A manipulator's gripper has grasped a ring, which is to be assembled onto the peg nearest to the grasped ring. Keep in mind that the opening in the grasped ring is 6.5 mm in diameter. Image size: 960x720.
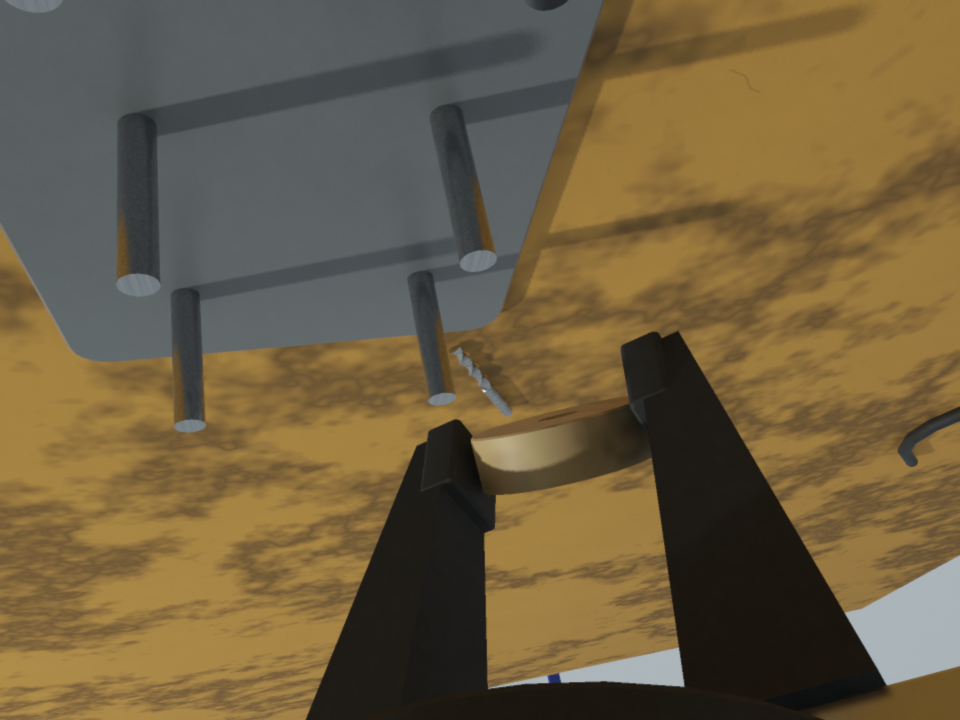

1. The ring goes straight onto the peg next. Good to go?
No. Tilt the ring's back end 26° toward the viewer, pivoting on its leading end. Move the ring 6.6 mm to the left and 8.9 mm toward the viewer. Then slide it straight on.
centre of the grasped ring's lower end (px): x=557, y=416
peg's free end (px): x=478, y=261
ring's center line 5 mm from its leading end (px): x=565, y=447
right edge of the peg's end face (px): x=496, y=256
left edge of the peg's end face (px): x=460, y=265
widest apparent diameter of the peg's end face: 37 px
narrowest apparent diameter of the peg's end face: 20 px
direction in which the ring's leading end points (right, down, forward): [-0.24, -0.97, 0.01]
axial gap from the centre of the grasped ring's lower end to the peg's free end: 25.8 mm
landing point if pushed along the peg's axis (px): x=523, y=279
